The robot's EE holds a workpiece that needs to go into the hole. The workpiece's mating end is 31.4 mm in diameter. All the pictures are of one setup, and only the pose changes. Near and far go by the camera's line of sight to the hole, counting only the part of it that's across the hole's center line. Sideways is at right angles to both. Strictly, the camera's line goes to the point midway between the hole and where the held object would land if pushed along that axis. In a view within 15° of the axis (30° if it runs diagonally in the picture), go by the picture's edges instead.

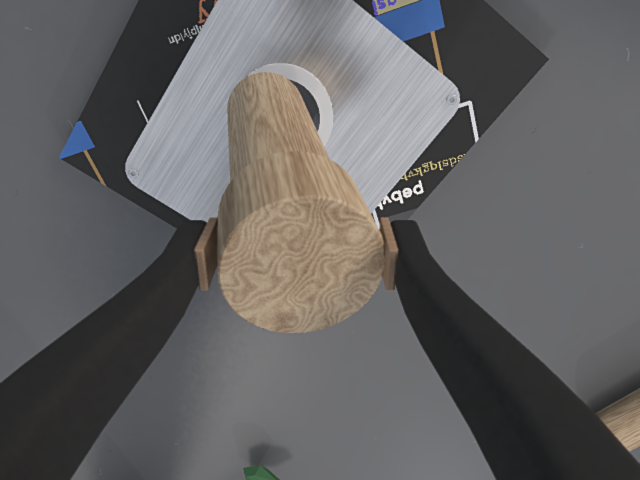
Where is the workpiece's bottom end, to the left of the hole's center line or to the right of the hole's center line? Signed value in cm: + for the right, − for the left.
-0.58
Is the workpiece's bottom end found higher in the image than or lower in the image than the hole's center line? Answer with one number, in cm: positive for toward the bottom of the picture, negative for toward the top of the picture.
-0.46
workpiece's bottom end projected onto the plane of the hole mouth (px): (267, 107)

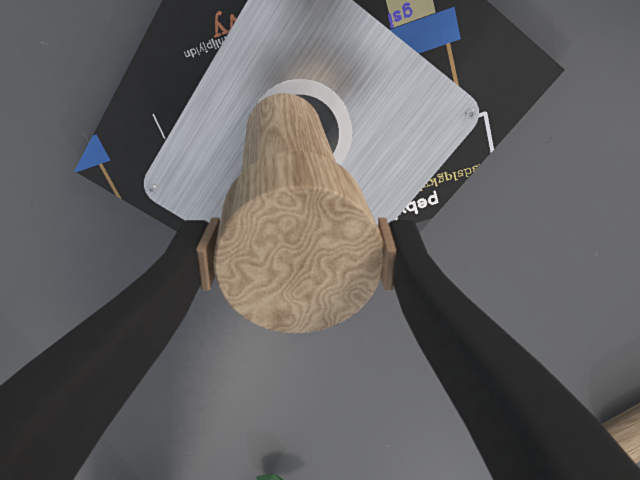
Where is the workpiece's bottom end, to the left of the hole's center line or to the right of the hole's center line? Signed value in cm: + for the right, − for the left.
-0.68
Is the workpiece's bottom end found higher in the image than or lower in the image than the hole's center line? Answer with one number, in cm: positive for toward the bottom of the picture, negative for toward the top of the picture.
-0.18
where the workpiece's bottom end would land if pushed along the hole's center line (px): (284, 129)

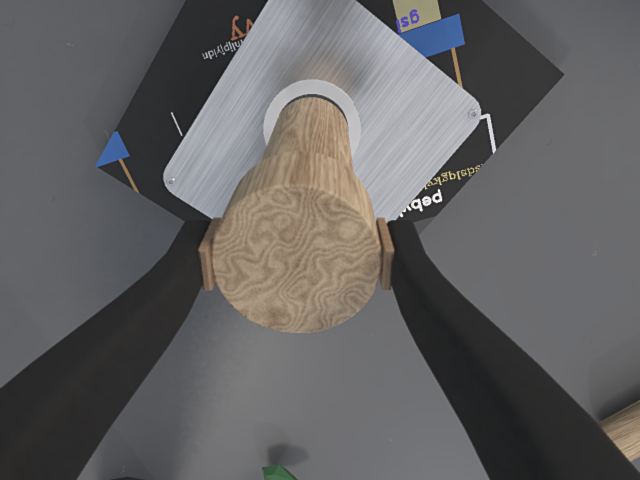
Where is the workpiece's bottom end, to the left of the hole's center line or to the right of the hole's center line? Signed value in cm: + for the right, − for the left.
0.02
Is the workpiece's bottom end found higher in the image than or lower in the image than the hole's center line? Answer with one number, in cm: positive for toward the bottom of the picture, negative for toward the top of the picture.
-0.20
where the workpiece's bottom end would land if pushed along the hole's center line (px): (312, 126)

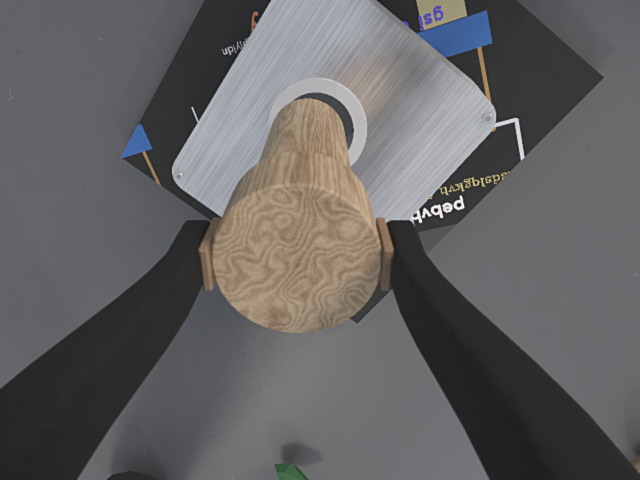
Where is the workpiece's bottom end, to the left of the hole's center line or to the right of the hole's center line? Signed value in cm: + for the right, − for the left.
-0.23
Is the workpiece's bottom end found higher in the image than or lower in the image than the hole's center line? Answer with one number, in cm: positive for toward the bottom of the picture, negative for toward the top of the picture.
0.00
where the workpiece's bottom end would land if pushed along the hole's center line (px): (311, 130)

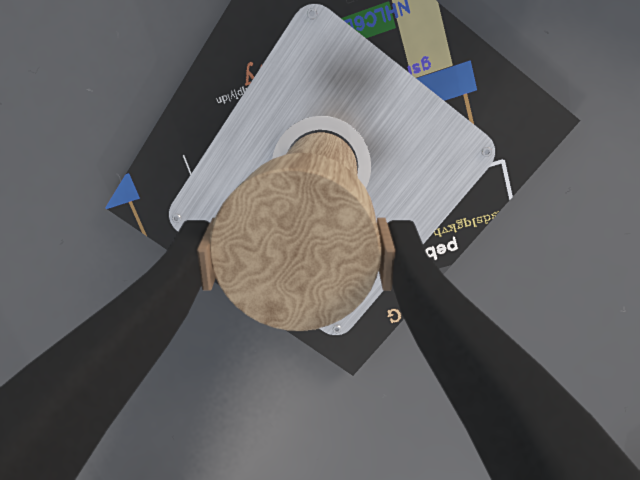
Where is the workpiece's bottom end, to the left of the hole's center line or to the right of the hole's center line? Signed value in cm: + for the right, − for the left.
0.01
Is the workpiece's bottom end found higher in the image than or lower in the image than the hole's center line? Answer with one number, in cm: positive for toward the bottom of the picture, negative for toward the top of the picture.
0.00
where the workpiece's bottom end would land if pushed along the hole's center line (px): (321, 167)

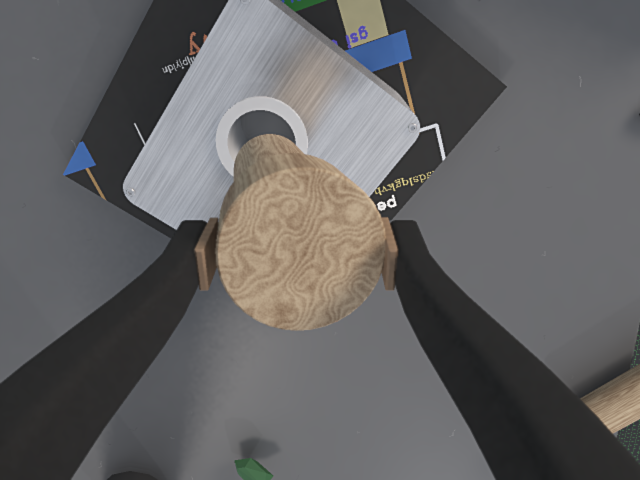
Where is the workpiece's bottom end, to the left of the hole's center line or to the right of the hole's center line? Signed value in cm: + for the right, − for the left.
0.73
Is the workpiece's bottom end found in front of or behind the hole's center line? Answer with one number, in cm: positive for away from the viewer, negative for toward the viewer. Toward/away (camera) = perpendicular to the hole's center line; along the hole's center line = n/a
0.13
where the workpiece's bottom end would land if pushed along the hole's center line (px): (275, 152)

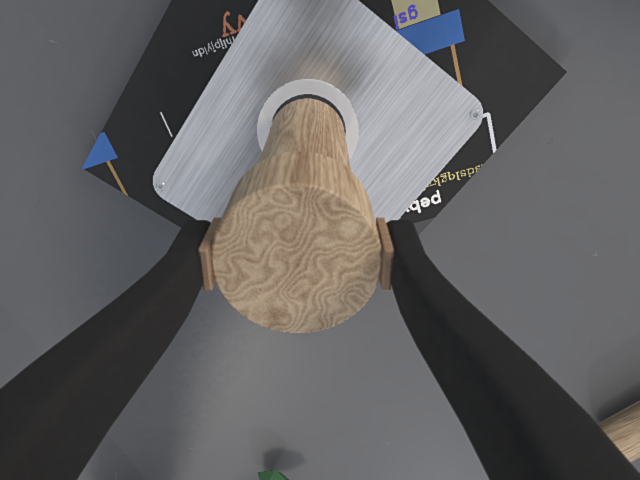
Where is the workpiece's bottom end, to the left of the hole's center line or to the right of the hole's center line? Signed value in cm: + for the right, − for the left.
0.00
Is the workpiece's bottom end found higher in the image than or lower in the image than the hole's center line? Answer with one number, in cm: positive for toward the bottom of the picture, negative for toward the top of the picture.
0.00
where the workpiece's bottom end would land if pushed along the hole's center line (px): (307, 132)

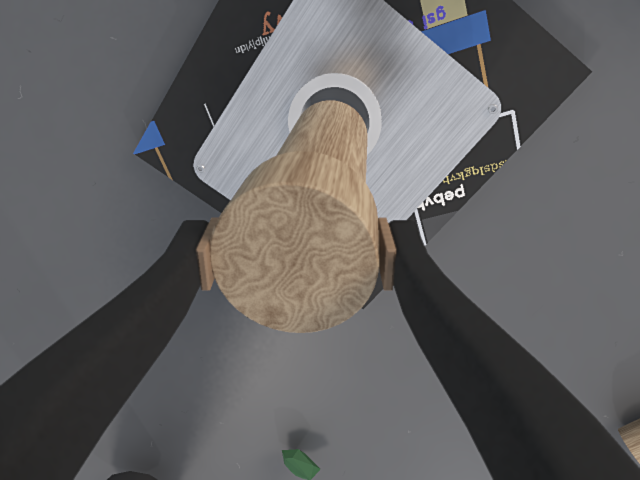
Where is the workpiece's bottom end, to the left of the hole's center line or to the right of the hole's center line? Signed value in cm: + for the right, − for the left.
0.01
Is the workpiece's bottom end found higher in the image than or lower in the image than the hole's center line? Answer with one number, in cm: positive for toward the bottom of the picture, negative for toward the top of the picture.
0.03
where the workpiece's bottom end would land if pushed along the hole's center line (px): (334, 123)
